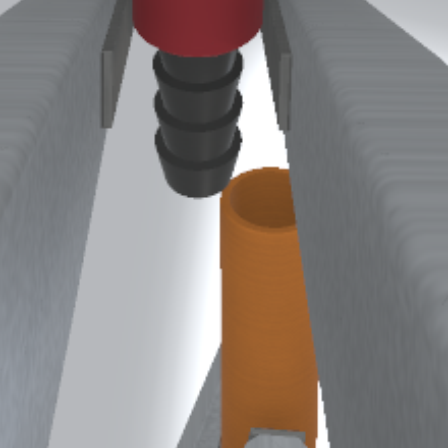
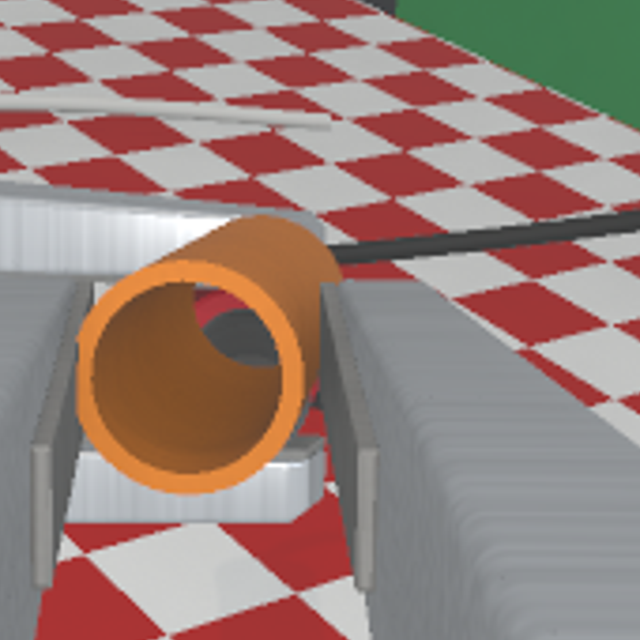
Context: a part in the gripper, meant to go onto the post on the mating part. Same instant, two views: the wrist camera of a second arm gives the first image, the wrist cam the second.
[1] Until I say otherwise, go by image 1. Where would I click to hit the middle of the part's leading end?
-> [272, 198]
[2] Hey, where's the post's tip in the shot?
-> [198, 173]
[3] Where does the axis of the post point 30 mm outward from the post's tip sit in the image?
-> [198, 314]
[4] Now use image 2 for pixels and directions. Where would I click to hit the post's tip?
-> [249, 405]
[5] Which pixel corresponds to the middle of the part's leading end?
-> [261, 298]
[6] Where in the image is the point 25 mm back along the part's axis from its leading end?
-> [232, 329]
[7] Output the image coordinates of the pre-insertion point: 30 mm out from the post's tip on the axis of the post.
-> [257, 466]
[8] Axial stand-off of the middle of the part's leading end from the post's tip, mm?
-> 6.0 mm
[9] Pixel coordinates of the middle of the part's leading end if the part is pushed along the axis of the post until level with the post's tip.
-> [260, 291]
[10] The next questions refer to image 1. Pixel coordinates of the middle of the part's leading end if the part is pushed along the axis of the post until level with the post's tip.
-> [273, 168]
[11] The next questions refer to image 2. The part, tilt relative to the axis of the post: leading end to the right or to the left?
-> right
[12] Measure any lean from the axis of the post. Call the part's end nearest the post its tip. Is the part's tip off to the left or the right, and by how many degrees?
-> The right, 7°
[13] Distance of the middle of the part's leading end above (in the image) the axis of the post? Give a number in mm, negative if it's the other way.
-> +11.2
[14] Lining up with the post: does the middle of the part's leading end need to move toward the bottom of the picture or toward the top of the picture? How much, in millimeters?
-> 11.2 mm down
